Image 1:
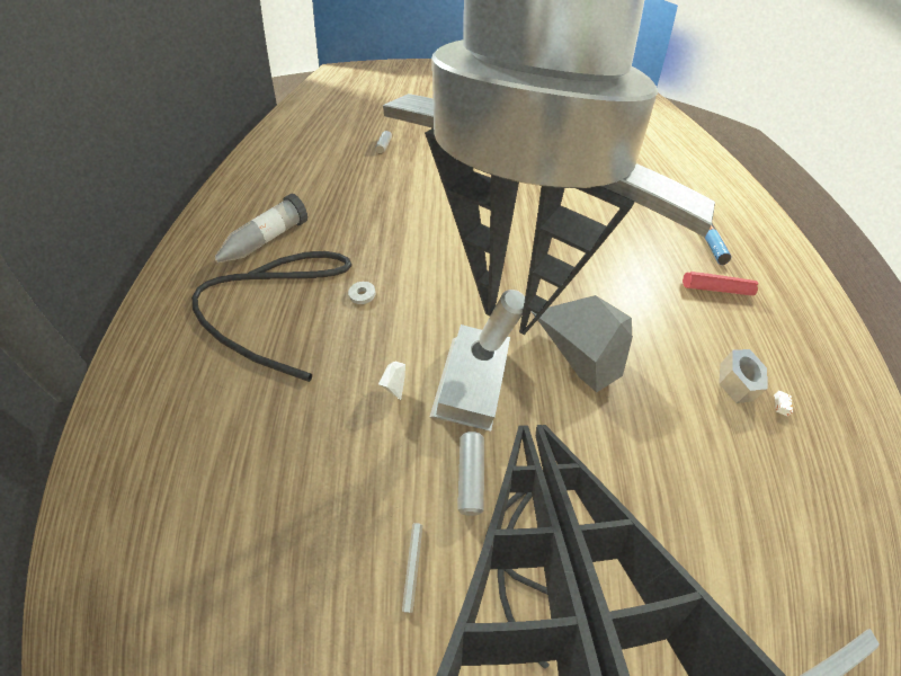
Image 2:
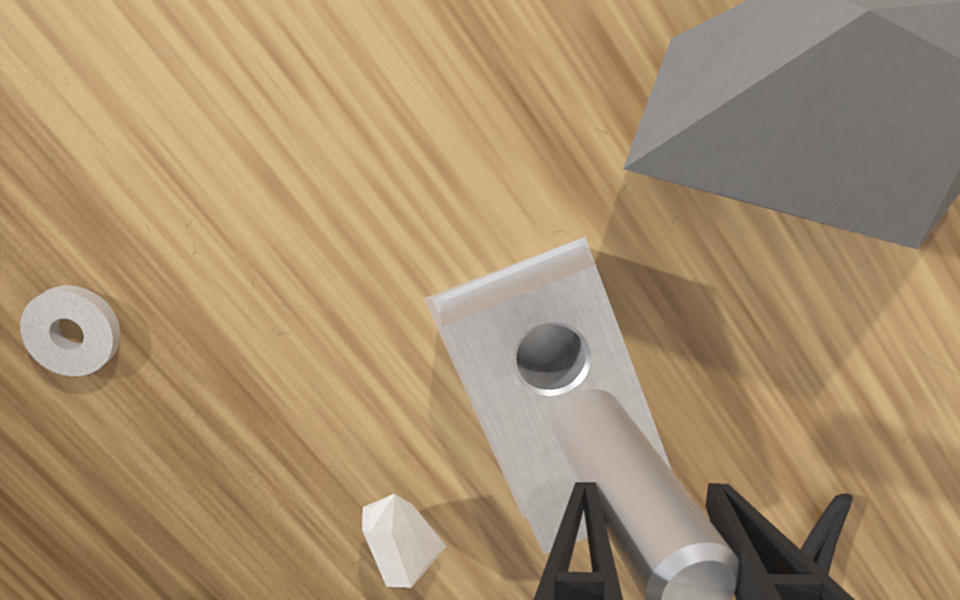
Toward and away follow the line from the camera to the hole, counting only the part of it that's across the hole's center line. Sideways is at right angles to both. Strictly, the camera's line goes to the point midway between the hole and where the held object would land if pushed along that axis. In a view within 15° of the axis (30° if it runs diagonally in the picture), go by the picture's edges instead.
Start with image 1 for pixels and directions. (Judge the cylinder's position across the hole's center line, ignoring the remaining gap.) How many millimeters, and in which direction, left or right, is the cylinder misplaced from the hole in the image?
2 mm, right

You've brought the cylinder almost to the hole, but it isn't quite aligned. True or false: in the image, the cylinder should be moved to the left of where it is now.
True

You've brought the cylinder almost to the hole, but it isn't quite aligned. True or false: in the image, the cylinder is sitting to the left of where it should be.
False

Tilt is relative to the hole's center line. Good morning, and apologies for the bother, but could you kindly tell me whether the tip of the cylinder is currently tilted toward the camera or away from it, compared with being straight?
Away

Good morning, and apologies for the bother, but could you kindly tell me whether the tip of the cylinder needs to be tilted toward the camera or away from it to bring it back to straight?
Toward

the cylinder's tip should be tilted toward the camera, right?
yes

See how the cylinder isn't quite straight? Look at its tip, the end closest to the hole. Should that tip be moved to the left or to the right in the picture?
Right

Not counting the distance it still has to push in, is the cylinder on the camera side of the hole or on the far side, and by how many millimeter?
On the camera side, 6 mm.

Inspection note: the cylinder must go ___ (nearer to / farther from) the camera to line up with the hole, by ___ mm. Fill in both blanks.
Farther from, 6 mm

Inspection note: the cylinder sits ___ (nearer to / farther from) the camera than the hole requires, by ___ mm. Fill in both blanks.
Nearer to, 6 mm
